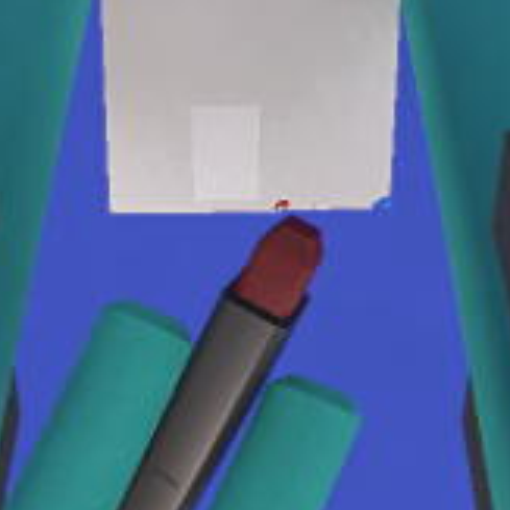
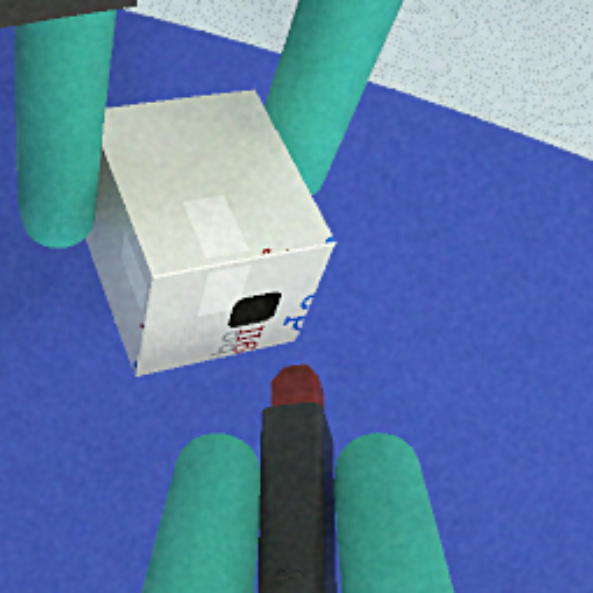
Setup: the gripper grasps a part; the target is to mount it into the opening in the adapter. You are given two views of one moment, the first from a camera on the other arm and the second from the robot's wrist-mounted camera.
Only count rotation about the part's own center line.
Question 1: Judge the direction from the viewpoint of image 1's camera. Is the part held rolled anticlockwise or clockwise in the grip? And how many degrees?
Clockwise, 11°

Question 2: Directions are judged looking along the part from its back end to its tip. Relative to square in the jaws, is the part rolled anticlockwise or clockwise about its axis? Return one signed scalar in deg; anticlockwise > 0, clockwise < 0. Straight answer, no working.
+11
